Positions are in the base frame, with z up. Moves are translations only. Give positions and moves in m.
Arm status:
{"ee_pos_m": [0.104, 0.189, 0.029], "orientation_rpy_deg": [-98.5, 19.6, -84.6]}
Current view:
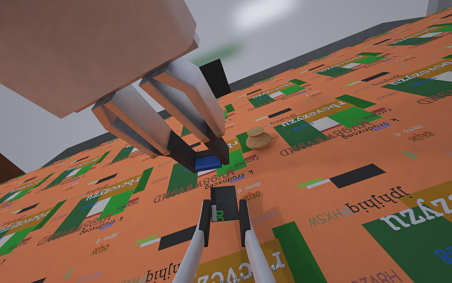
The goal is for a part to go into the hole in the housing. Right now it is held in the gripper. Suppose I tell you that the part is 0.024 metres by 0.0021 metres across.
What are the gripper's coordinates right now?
[0.104, 0.189, 0.029]
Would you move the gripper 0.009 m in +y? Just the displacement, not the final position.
[0.000, 0.009, 0.000]
